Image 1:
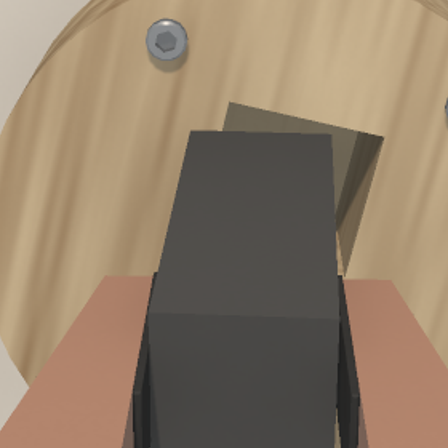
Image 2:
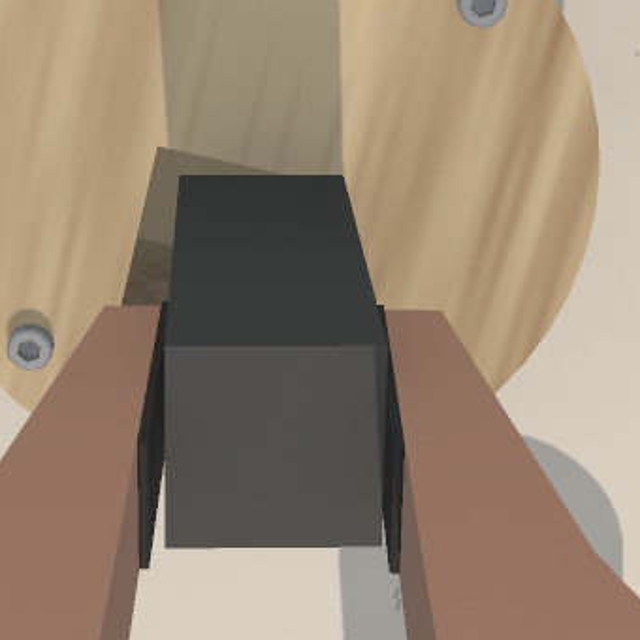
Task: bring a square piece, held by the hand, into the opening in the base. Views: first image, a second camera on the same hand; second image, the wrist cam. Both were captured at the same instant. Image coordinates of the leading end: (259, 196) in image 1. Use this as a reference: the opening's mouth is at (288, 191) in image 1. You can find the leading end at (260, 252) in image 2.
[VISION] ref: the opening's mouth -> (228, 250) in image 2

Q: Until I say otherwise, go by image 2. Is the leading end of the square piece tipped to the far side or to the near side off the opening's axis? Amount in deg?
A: 3° to the far side

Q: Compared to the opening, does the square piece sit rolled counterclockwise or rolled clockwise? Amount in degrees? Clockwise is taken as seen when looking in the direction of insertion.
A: 13° counterclockwise

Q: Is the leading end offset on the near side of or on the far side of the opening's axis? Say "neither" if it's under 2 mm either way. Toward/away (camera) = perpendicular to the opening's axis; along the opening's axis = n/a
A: neither

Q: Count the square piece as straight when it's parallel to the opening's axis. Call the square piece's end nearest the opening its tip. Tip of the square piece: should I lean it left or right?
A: Right.
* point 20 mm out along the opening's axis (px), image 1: (291, 247)
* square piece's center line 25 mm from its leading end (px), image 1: (252, 277)
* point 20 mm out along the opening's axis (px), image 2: (222, 319)
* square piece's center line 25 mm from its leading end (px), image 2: (266, 331)
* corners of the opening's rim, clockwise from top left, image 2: (157, 145), (339, 186), (295, 350), (119, 312)
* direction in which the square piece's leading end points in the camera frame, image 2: [-0.03, -0.21, 0.98]
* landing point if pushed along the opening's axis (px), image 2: (260, 248)
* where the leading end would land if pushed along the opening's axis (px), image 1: (259, 193)

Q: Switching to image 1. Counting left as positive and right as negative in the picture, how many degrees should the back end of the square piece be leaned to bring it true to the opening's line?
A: -2°

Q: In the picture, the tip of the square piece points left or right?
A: right
